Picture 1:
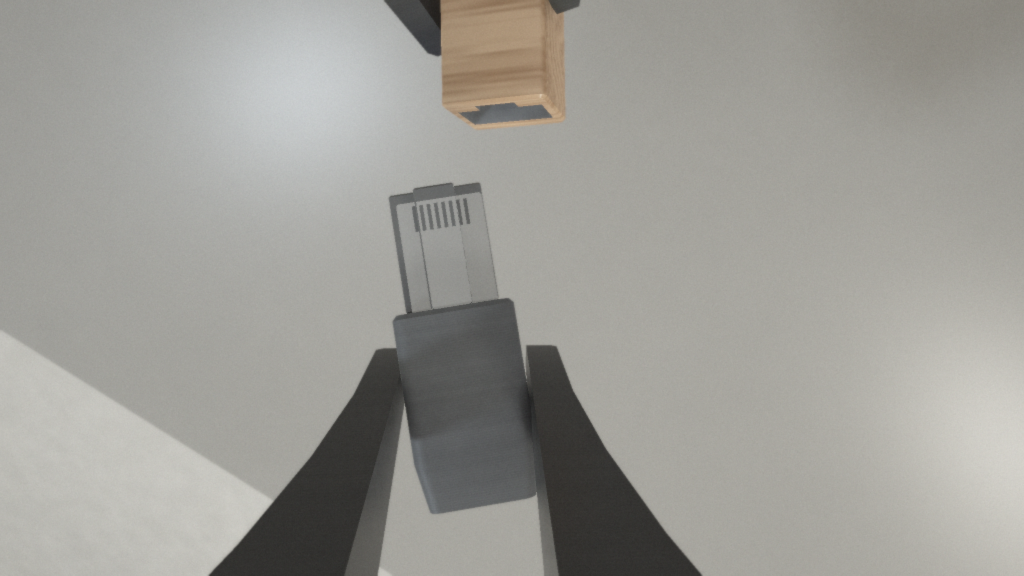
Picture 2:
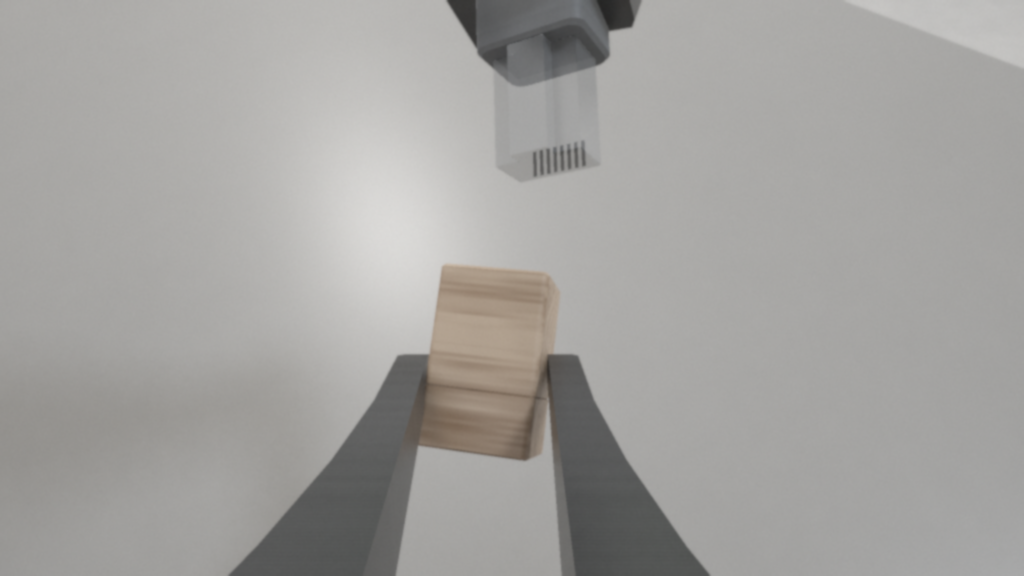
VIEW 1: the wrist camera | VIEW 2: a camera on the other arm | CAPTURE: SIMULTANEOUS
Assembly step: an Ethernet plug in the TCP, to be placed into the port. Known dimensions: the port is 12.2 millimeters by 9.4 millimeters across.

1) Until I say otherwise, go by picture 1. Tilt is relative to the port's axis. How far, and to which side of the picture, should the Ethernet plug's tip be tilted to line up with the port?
8° to the right
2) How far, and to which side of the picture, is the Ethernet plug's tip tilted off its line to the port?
8° to the left
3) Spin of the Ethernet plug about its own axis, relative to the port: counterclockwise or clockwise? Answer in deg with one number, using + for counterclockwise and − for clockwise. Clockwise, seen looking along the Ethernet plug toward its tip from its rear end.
-18
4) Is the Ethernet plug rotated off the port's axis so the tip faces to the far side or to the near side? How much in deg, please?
Far side, 3°
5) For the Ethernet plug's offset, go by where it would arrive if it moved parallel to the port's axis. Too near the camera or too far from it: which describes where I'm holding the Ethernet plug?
Too near the camera.
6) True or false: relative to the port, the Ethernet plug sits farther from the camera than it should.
False
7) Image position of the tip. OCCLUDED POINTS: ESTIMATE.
x=436, y=193
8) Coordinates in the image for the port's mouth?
x=506, y=115
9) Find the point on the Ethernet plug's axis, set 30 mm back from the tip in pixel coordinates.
x=472, y=423
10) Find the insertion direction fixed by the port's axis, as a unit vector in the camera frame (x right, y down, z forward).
[-0.02, -1.00, 0.01]
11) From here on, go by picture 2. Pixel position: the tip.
x=548, y=167
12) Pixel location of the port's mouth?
x=504, y=277
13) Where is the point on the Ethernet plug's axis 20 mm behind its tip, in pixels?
x=542, y=23
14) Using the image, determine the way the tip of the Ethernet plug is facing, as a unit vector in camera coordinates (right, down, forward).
[0.03, 0.98, -0.19]
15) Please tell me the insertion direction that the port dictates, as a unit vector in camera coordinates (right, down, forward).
[-0.12, 0.98, -0.16]
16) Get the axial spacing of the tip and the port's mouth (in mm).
13 mm
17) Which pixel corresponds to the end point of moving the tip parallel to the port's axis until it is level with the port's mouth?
x=537, y=263
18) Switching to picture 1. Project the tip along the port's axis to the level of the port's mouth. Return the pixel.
x=435, y=97
